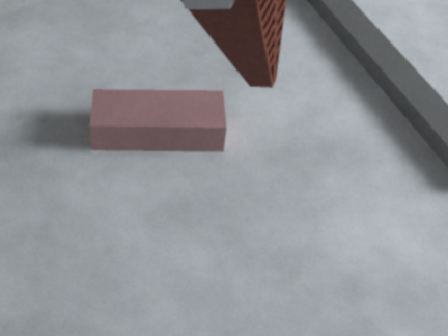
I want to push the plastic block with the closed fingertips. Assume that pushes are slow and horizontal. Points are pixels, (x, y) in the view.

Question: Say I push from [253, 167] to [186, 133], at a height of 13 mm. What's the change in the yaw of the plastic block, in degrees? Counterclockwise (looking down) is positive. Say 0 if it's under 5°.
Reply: 19
